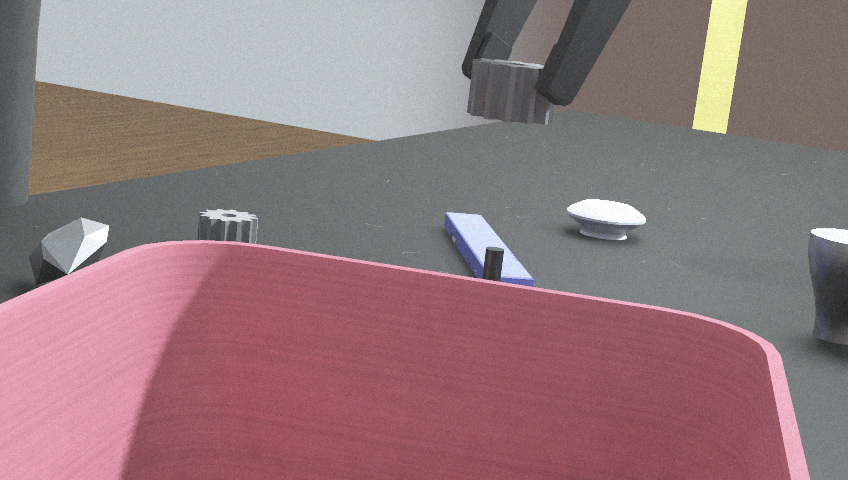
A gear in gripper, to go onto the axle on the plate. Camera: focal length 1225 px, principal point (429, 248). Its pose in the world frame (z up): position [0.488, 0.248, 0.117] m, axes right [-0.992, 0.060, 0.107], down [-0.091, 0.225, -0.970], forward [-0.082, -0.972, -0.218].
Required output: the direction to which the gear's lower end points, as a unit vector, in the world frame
[0.00, 0.00, -1.00]
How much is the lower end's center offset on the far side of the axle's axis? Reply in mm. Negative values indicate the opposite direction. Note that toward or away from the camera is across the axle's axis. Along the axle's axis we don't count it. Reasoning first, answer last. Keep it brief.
Lower end at (509, 117), axle at (495, 248)
Gap along the axis ≈ 41.6 mm
Pushed straight on, it lands at (493, 248)
Its miss has a component of 0.1 px to the far side
Scale that way ≈ 0.67 px/mm
Offset = 0.1 / 0.67 = 0.1 mm
Answer: 0.1
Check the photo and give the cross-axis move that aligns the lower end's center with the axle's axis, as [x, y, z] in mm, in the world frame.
[-0.5, 0.2, 0.0]
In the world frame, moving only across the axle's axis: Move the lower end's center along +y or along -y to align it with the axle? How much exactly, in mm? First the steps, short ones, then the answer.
Move right ≈ 0.5 mm, along [-0.99, 0.14, 0.00]
Move to the far side ≈ -0.1 mm, along [-0.14, -0.99, 0.00]
y: 0.5 × 0.14 + -0.1 × -0.99 = 0.2 mm
Answer: 0.2 mm +y
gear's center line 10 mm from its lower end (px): (513, 85)
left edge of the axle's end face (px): (485, 247)
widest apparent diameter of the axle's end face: 18 px
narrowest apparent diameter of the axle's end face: 4 px
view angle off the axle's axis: 78 degrees
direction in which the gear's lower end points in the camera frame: [-0.11, 0.97, 0.22]
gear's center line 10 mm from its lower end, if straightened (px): (513, 85)
